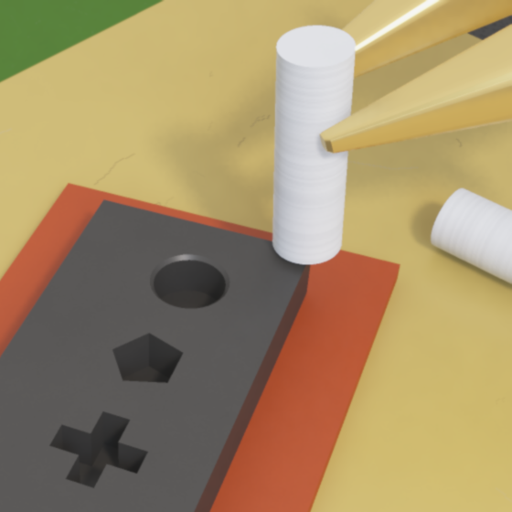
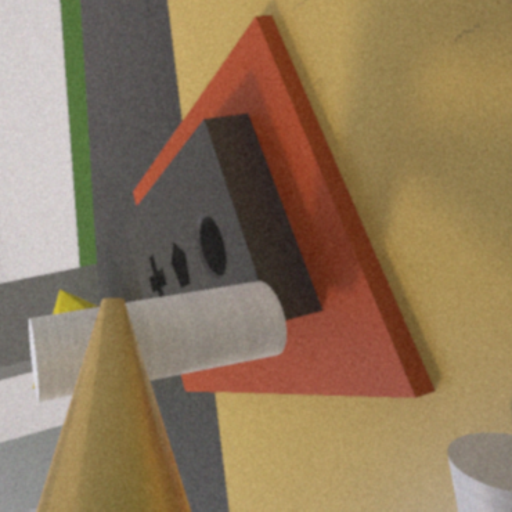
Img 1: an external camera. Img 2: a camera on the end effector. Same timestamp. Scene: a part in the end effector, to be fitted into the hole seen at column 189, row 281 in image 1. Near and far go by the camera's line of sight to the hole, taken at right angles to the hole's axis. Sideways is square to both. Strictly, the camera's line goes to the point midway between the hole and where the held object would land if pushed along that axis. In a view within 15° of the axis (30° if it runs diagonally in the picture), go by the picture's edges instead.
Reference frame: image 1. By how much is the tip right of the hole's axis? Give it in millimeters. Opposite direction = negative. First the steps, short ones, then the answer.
Tip at (306, 241), hole at (189, 281)
Gap along the axis ≈ 2.2 mm
Pushed straight in, it lands at (306, 247)
Its miss has a component of 113.3 px right
Scale that way ≈ 3.23 px/mm
Offset = 113.3 / 3.23 = 35.1 mm
Final answer: 35.1

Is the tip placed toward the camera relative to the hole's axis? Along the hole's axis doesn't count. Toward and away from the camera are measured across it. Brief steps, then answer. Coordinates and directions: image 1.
Image 1: tip at (306, 241), hole at (189, 281)
Image 2: tip at (266, 317), hole at (210, 246)
Let g be the gap along the axis, d the offset away from image 1's camera, and s the offset to the right in image 1
s ≈ 35.1 mm
In image 1 it looks 13.7 mm out along the axis: 0.74 g + 0.68 d - 0.04 s = 13.7
In image 2 it looks -11.4 mm out along the axis: 0.91 g - 0.38 d - 0.17 s = -11.4
Solving: g = 2.3 mm, d = 19.7 mm
Final answer: No

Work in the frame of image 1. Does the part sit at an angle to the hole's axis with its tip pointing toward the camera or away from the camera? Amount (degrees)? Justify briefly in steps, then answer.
If it were straight, the part would be seen about 50° from end-on
It's seen about 50° from end-on
Its tail end leans 50 - 50 = 0°
Final answer: 0 degrees

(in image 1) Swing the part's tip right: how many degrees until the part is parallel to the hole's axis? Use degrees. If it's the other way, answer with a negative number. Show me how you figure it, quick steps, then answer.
Tip at (306, 241)
50 mm back along its center line: (313, 108)
If it were straight, that would be at (323, 109)
The difference has a component of 10.9 px left
At about 3.54 px/mm, that's 10.9 / 3.54 = 3.1 mm
Its tail end leans asin(3.1 / 50) = 4° that way, so its tip points right
Final answer: -4
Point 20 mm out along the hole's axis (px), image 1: (191, 231)
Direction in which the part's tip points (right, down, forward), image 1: [0.10, 0.72, 0.69]
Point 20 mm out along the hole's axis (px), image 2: (160, 256)
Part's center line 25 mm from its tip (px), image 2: (189, 331)
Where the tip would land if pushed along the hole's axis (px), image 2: (272, 315)
